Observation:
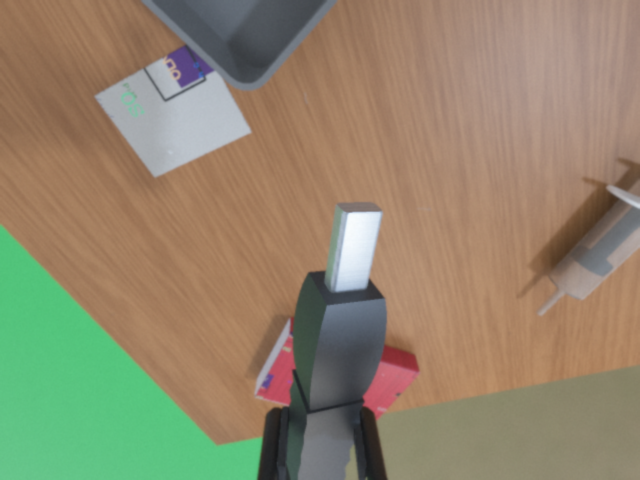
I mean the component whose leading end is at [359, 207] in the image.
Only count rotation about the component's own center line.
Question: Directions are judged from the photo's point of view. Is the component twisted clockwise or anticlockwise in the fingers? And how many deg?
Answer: Anticlockwise, 18°
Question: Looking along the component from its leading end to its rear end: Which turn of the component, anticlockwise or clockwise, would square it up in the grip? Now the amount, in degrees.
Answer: Clockwise, 18°
